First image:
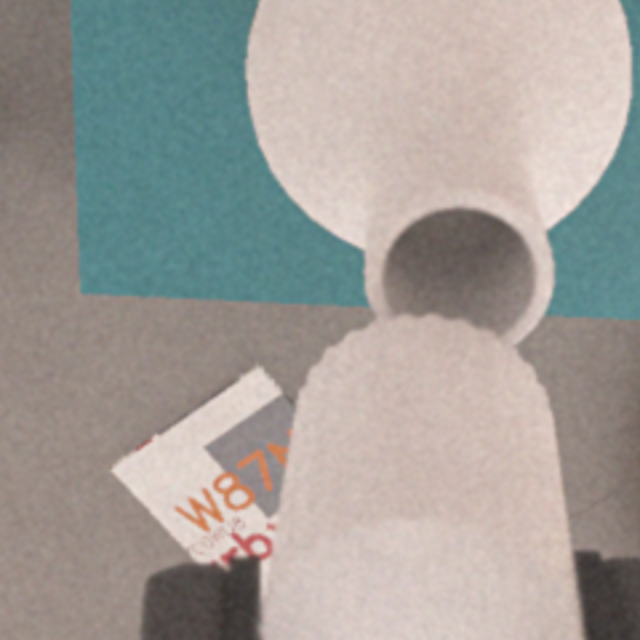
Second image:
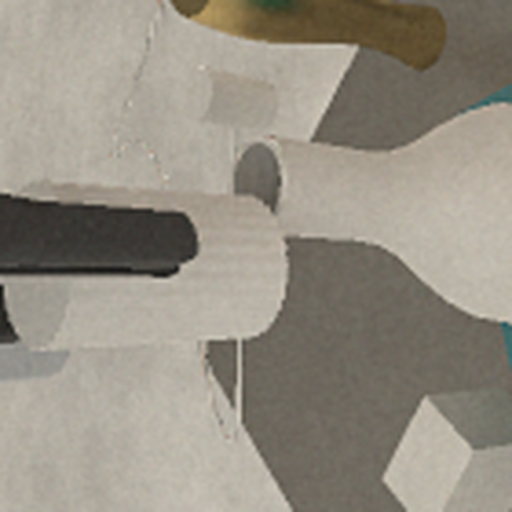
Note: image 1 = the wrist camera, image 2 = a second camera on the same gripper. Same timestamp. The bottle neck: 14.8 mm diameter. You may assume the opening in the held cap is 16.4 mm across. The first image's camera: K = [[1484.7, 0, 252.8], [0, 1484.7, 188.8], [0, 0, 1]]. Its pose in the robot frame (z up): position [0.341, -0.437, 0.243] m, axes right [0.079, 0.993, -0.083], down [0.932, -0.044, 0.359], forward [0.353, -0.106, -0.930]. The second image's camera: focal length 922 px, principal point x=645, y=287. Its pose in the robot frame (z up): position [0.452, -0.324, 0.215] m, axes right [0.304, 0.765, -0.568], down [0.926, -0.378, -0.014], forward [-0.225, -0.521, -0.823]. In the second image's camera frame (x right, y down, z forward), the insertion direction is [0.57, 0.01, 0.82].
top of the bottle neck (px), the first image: x=458, y=278
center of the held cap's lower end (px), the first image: x=422, y=428
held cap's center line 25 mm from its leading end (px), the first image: x=419, y=630
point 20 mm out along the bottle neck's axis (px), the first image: x=472, y=404
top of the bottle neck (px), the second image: x=256, y=183
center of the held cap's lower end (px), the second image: x=246, y=266
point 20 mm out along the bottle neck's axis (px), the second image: x=116, y=167
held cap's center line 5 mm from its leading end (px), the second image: x=213, y=266
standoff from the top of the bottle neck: 2 mm
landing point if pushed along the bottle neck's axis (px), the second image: x=261, y=267
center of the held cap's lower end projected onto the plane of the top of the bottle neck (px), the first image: x=422, y=414

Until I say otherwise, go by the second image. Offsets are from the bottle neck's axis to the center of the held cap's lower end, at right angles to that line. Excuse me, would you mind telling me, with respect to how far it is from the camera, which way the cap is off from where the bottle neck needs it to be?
Too near the camera

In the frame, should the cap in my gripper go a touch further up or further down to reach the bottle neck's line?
up

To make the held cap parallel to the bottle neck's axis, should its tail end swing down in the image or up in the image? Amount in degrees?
up, 2°

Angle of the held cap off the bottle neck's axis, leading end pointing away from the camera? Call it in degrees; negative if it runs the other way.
-1
